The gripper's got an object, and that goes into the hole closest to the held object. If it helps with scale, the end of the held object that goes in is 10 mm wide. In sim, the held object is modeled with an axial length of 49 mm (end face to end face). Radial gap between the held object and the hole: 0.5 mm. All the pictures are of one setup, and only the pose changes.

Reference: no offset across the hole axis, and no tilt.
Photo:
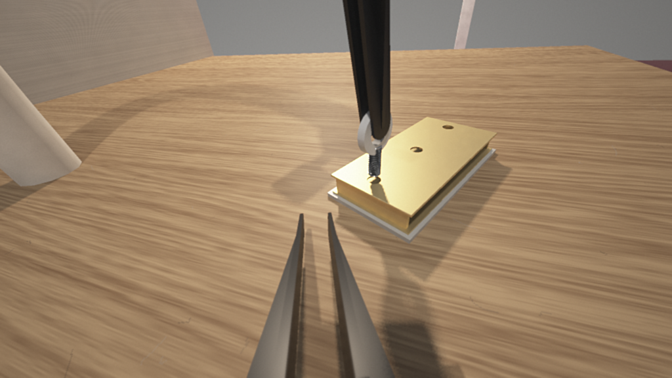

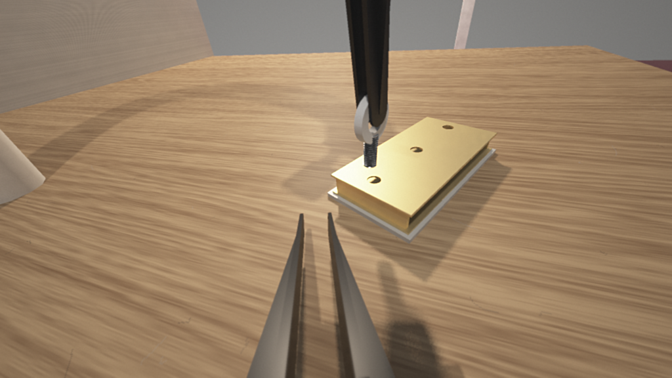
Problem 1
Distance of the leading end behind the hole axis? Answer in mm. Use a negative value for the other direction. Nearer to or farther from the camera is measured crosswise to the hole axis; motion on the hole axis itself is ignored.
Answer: -5.2
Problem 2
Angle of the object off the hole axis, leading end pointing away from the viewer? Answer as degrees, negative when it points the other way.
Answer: -2
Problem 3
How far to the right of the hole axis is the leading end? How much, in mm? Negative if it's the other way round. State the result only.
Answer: -3.3
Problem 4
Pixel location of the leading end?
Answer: (369, 165)
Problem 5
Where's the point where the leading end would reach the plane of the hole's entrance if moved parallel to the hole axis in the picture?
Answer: (369, 183)

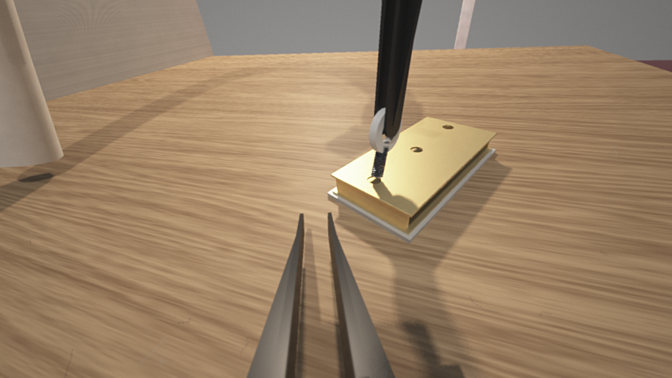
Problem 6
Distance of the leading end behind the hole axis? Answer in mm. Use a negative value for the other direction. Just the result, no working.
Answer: -0.7
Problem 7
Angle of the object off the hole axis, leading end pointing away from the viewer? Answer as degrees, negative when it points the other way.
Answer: -17
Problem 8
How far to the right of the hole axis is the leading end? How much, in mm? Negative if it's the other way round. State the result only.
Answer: 1.9
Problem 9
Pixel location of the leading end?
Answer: (376, 175)
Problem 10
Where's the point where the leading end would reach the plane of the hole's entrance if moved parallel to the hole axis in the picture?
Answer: (376, 180)

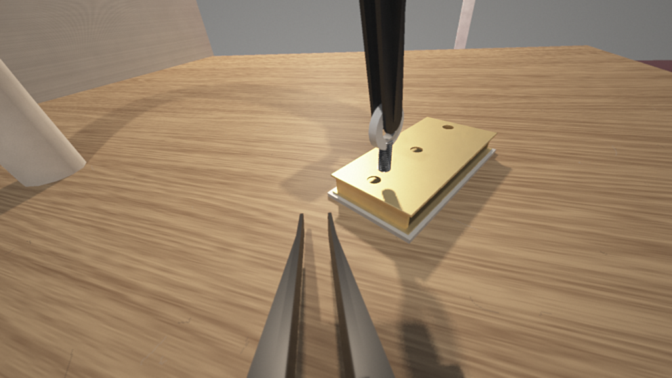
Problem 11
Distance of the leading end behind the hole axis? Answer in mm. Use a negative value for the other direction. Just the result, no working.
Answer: -0.5
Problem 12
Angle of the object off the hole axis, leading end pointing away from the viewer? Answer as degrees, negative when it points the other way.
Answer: 0
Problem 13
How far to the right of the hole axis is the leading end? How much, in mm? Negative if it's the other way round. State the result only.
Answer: 7.1
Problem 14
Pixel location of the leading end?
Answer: (384, 169)
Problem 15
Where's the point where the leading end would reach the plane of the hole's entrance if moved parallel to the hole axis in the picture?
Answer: (383, 180)

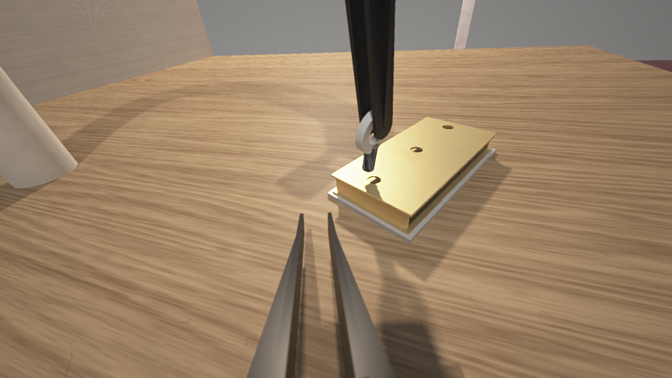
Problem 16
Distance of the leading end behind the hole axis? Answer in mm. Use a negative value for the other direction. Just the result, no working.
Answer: 3.7
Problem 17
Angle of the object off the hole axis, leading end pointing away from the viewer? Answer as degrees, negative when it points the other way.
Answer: 10
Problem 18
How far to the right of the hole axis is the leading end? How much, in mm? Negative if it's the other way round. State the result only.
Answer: -4.8
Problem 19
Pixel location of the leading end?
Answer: (368, 168)
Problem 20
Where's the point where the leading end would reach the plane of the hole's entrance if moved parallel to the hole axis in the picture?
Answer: (367, 176)

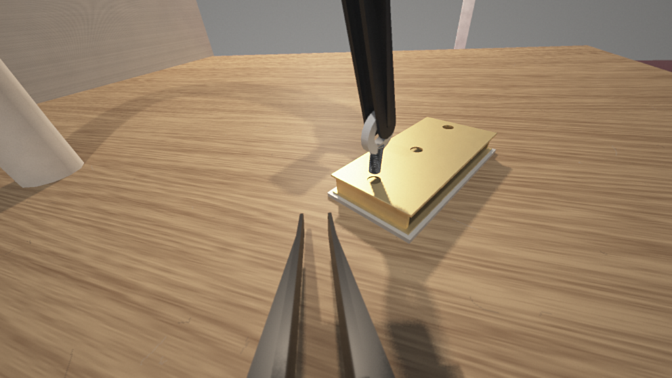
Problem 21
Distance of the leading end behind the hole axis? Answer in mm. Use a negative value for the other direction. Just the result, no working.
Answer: 3.9
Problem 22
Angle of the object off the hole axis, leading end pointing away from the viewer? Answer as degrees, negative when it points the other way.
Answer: 4
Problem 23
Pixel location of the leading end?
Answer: (374, 171)
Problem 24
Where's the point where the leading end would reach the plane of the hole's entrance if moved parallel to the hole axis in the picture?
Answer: (374, 176)

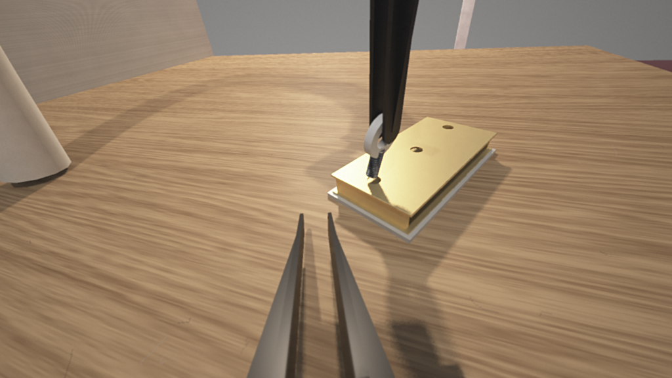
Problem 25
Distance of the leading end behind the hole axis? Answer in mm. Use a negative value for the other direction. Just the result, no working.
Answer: 0.9
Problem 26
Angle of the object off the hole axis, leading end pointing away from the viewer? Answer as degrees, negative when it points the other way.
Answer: 3
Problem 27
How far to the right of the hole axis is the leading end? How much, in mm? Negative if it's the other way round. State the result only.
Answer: -1.9
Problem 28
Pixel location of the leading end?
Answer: (371, 174)
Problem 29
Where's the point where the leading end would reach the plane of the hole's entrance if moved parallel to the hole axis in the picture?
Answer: (371, 179)
